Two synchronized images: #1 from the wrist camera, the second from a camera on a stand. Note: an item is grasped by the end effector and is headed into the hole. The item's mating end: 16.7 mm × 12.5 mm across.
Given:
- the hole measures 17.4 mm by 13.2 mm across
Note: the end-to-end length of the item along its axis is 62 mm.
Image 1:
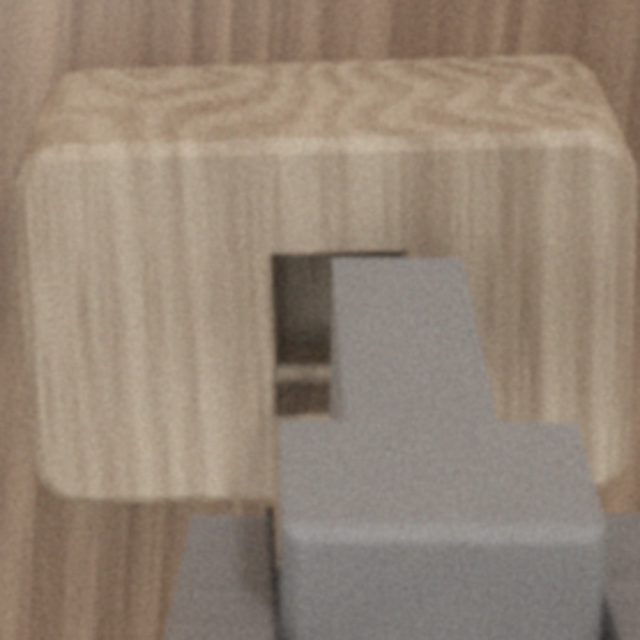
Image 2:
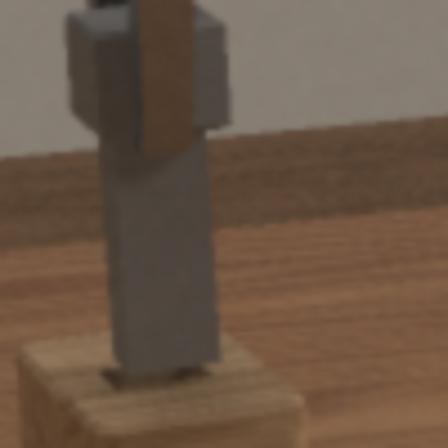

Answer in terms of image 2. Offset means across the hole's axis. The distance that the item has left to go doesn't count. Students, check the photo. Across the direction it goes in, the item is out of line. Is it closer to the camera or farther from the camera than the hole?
Closer
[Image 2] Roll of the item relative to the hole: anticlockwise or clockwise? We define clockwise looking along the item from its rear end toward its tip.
Clockwise
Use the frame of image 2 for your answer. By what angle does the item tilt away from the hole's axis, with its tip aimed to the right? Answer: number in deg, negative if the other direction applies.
1
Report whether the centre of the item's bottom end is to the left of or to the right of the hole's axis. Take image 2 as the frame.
Right
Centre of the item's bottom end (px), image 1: (395, 337)
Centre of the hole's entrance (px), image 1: (339, 336)
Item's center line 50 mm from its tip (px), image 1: (428, 589)
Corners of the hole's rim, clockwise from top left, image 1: (270, 256), (404, 253), (406, 413), (275, 416)
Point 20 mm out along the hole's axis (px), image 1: (343, 417)
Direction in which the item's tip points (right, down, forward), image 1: [0.04, -0.38, 0.93]
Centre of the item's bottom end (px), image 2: (167, 359)
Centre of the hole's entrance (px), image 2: (153, 372)
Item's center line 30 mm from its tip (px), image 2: (155, 194)
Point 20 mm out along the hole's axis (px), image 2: (147, 263)
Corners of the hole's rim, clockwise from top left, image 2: (96, 369), (189, 357), (210, 375), (115, 388)
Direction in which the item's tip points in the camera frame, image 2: [0.06, 0.99, 0.12]
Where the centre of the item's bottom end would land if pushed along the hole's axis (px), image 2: (168, 379)
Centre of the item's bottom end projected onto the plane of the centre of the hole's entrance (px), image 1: (393, 323)
